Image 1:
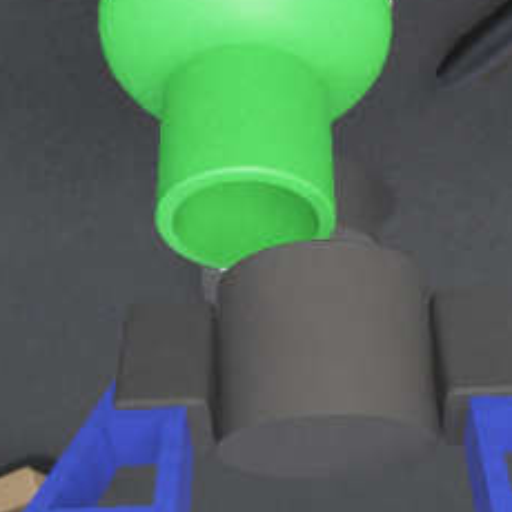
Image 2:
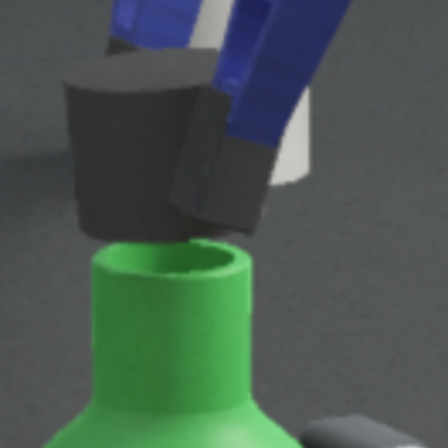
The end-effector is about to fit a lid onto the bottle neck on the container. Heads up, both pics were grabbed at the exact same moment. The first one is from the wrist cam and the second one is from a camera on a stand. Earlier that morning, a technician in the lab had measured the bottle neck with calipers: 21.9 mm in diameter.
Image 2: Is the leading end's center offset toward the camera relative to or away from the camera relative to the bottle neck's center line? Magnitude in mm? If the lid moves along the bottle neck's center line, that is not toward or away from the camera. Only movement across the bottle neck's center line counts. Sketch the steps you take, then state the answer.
Image 2: leading end at (172,219), bottle neck at (171,257)
Image 1: leading end at (321,288), bottle neck at (245,225)
Let g be the gap along the axis, d the offset away from image 2's camera, and s the offset to the right in image 2
s ≈ 0.2 mm
In image 2 it looks 5.1 mm out along the axis: 0.97 g + 0.24 d = 5.1
In image 1 it looks 9.2 mm across the axis (right is positive): -0.96 d + 0.27 s = 9.2
Solving: g = 7.6 mm, d = -9.5 mm
=> Toward, 9.5 mm
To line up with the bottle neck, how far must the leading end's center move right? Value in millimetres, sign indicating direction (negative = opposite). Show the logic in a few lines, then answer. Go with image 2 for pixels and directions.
Leading end at (172,219), bottle neck at (171,257)
Gap along the axis ≈ 7.5 mm
Pushed straight on, it lands at (172,274)
Its miss has a component of 1.8 px right
Scale that way ≈ 7.33 px/mm
Offset = 1.8 / 7.33 = 0.2 mm
=> -0.2
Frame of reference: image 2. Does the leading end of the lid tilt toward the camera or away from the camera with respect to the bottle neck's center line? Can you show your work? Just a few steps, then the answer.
If it were straight, the lid would be seen about 77° from end-on
It's seen about 75° from end-on
Its rear end leans 77 - 75 = 2° toward the camera, so its leading end points away from the camera
=> Away
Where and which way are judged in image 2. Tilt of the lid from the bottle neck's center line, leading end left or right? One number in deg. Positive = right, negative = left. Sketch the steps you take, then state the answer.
Leading end at (172,219)
20 mm back along its center line: (158,72)
If it were straight, that would be at (171,70)
The difference has a component of 13.5 px left
At about 7.57 px/mm, that's 13.5 / 7.57 = 1.8 mm
Its rear end leans asin(1.8 / 20) = 5° that way, so its leading end points right
=> 5
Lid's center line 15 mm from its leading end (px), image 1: (325,404)
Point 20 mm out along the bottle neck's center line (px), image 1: (245,371)
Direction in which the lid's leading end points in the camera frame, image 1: [-0.02, -0.92, 0.39]
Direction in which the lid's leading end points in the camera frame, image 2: [0.06, 0.93, 0.36]
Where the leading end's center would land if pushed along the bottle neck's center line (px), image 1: (319,236)
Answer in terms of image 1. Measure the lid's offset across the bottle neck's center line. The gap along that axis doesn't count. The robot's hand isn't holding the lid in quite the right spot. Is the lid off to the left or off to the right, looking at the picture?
It's off to the right.
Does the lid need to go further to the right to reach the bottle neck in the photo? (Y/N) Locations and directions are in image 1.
N
